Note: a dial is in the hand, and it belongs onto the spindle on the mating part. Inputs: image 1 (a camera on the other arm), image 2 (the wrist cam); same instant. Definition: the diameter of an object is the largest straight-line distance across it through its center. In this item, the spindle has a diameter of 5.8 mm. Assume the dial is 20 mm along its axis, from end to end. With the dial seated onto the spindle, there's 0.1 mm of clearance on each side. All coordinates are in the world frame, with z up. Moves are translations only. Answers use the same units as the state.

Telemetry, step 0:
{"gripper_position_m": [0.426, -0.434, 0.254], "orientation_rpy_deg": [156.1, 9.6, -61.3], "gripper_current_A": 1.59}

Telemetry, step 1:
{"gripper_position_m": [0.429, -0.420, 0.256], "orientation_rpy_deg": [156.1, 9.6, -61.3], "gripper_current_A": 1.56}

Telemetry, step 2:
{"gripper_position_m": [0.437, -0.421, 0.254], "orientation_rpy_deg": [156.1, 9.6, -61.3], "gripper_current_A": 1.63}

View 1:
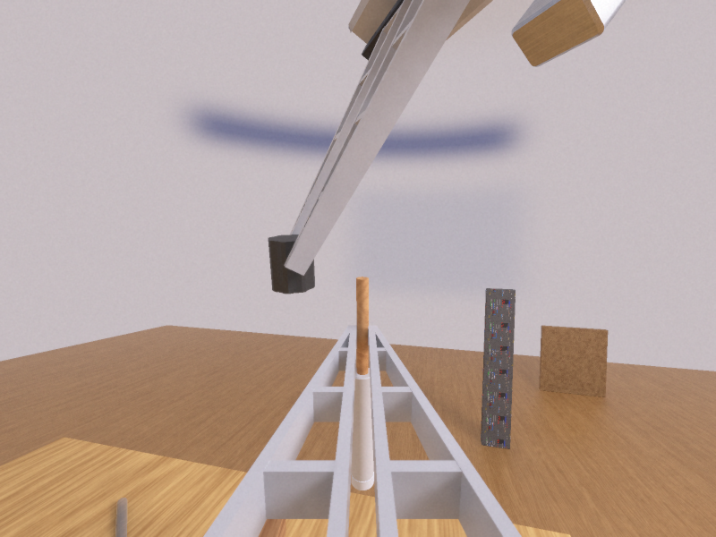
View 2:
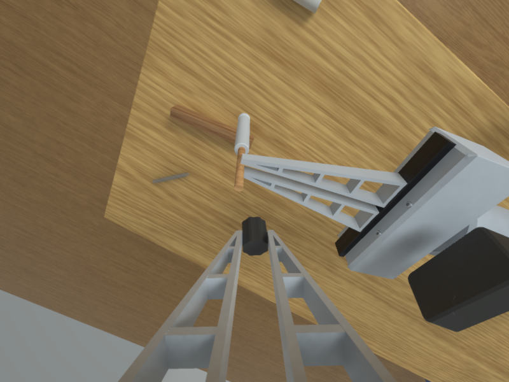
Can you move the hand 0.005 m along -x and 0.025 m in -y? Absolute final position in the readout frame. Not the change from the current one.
[0.432, -0.446, 0.254]

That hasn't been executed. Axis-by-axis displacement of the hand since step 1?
[0.008, -0.001, -0.002]
